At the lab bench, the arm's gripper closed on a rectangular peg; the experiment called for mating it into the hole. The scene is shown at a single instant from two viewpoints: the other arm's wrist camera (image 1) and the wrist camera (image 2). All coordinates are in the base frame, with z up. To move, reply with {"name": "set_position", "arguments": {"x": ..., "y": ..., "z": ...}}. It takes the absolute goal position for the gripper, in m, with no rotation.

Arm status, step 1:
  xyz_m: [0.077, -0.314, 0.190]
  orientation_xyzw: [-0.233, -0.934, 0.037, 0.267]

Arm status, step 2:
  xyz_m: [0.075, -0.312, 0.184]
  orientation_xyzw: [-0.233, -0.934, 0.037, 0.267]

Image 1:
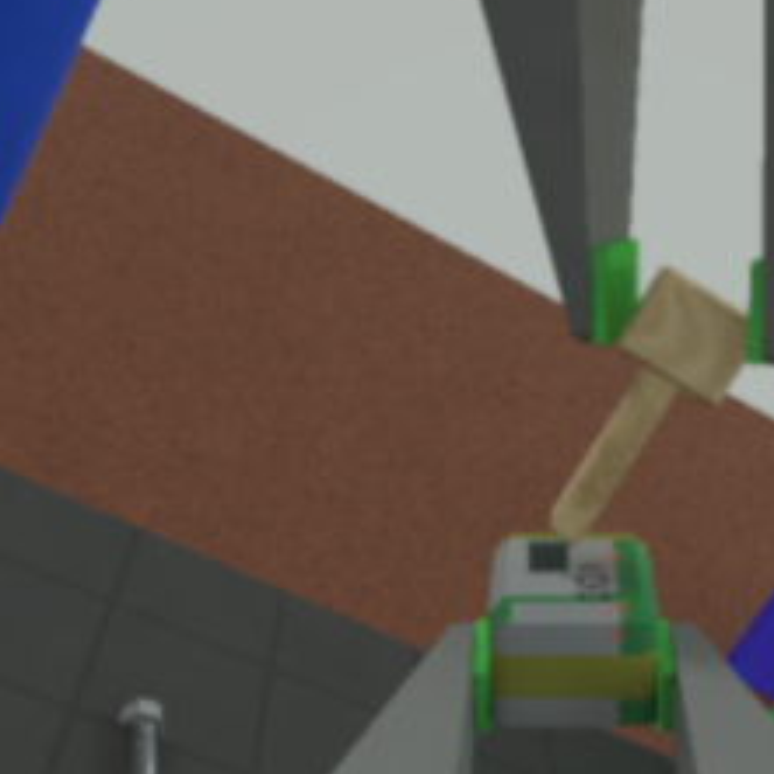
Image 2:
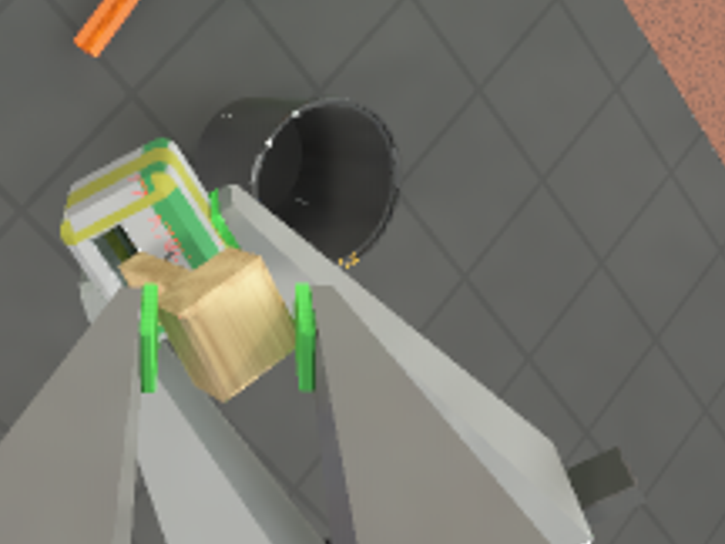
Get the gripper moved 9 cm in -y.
{"name": "set_position", "arguments": {"x": 0.075, "y": -0.402, "z": 0.184}}
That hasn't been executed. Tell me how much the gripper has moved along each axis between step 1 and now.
[-0.002, 0.002, -0.006]
